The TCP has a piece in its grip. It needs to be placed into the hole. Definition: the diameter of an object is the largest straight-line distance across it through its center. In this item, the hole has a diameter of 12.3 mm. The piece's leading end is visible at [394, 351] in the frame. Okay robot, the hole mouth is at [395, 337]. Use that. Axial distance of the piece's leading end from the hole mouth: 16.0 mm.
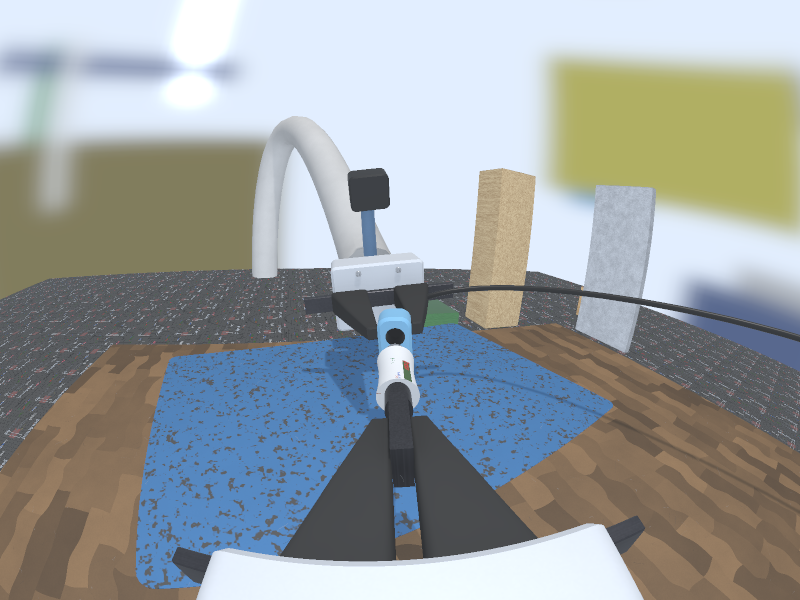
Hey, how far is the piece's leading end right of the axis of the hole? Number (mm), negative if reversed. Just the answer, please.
0.2
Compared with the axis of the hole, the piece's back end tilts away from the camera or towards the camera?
Towards
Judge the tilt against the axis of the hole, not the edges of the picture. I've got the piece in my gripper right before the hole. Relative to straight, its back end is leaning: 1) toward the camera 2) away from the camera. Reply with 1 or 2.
1
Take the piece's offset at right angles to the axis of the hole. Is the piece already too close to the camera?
No
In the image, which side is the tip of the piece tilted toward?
Left
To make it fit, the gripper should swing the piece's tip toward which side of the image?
Right
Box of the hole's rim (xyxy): [385, 328, 405, 345]
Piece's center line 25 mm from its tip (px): [396, 374]
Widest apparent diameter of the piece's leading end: 18 px
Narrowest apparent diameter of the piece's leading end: 16 px
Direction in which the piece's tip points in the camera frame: [-0.04, -0.31, 0.95]
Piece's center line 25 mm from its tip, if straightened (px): [393, 375]
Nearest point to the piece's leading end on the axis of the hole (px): [394, 349]
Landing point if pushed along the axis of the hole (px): [395, 339]
